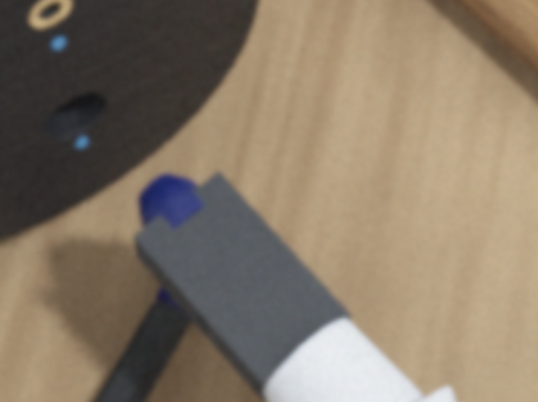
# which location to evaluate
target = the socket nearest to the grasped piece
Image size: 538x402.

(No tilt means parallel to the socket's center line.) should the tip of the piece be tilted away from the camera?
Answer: yes

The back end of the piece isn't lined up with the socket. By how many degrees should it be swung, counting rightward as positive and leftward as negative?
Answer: -9°

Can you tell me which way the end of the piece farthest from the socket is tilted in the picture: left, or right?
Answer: Right

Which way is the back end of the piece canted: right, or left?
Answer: It's canted right.

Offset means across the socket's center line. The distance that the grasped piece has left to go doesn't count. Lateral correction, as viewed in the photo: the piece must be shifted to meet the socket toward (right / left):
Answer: Left

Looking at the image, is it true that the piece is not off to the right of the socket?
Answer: No

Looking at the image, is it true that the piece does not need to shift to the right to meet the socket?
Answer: Yes

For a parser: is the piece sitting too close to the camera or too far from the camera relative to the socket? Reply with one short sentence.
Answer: It is too close to the camera.

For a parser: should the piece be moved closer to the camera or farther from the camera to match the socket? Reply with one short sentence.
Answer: It should be moved farther from the camera.

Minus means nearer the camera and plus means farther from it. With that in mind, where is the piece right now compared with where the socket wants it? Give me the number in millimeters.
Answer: -2.3 mm
